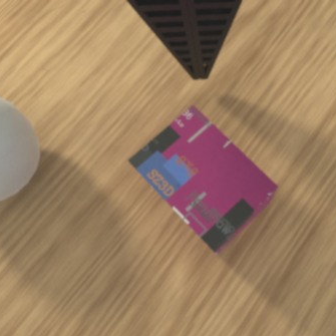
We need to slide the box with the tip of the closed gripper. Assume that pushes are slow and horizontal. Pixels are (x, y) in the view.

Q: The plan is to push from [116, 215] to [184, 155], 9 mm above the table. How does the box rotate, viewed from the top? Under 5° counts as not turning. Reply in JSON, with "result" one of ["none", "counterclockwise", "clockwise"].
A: {"result": "clockwise"}
